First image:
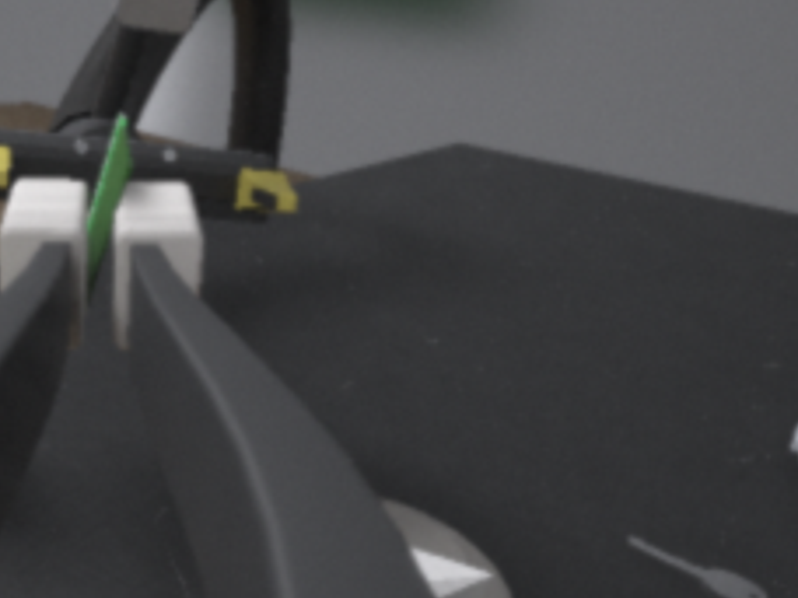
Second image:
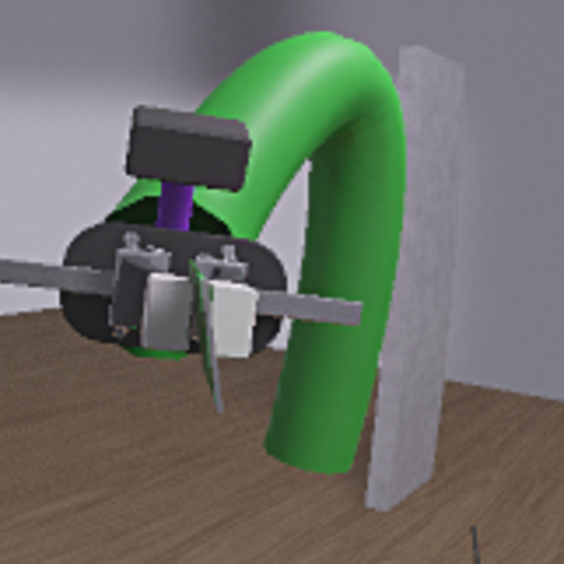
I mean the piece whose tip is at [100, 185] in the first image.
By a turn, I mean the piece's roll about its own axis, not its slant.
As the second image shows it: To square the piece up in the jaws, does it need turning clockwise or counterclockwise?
clockwise
